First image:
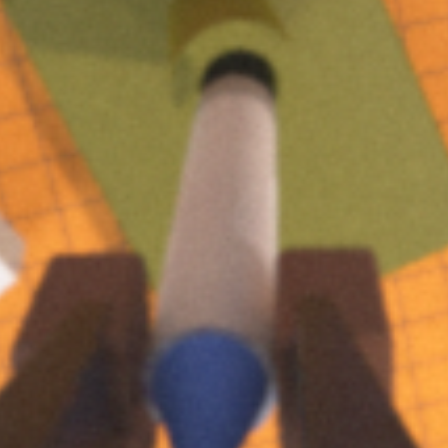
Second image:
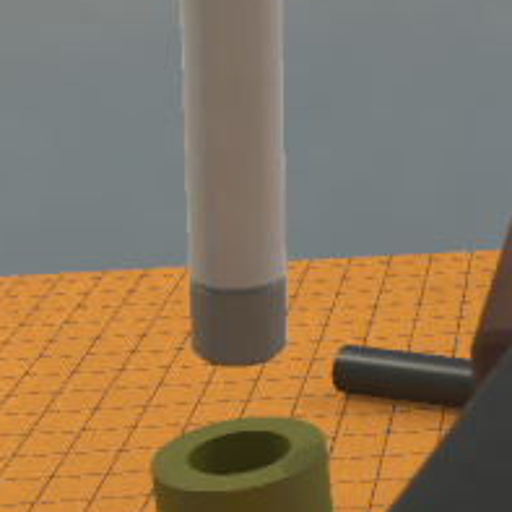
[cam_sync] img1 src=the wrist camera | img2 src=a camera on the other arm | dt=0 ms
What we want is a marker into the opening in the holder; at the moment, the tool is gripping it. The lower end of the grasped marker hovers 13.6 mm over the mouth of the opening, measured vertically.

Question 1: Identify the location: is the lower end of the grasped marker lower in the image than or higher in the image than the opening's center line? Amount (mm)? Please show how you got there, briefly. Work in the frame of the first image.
Leading end at (235, 112), opening at (239, 87)
Gap along the axis ≈ 13.6 mm
Pushed straight in, it lands at (230, 89)
Its miss has a component of 2.5 px toward the bottom of the picture
Scale that way ≈ 6.02 px/mm
Offset = 2.5 / 6.02 = 0.4 mm
Final answer: 0.4 mm lower

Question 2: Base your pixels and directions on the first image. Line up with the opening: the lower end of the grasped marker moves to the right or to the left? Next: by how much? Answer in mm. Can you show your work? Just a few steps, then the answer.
Leading end at (235, 112), opening at (239, 87)
Gap along the axis ≈ 13.6 mm
Pushed straight in, it lands at (230, 89)
Its miss has a component of 8.7 px to the left
Scale that way ≈ 6.26 px/mm
Offset = 8.7 / 6.26 = 1.4 mm
Final answer: 1.4 mm right

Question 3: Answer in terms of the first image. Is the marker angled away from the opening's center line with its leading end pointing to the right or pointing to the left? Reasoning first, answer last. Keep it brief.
Leading end at (235, 112)
50 mm back along its center line: (224, 229)
If it were straight, that would be at (265, 229)
The difference has a component of 40.6 px to the left
At about 8.98 px/mm, that's 40.6 / 8.98 = 4.5 mm
Its tail end leans asin(4.5 / 50) = 5° that way, so its leading end points to the right
Final answer: right
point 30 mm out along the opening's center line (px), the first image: (253, 140)
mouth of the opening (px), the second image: (239, 452)
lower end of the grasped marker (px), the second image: (239, 351)
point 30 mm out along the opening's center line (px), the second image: (212, 228)
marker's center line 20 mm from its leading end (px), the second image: (236, 200)
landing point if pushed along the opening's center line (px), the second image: (251, 450)
